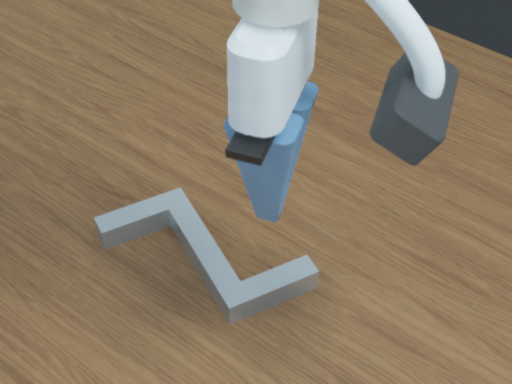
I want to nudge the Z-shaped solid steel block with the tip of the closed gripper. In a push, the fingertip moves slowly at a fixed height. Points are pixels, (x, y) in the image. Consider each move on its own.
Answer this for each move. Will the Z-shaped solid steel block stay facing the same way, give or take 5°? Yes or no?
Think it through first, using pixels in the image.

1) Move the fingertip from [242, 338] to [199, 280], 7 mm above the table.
Center of mass: [203, 252]
Looking along the push, its line passes 16 mm left of the center of mass.
Pushing on the left turns it clockwise.
Answer: No

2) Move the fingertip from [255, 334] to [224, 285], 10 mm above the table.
Center of mass: [203, 252]
The line of the push goes through the center of mass.
That leaves almost no lever to turn it.
Answer: Yes

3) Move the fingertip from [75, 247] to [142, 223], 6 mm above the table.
Center of mass: [203, 252]
Looking along the push, its line passes 55 mm left of the center of mass.
Pushing on the left turns it clockwise.
Answer: No
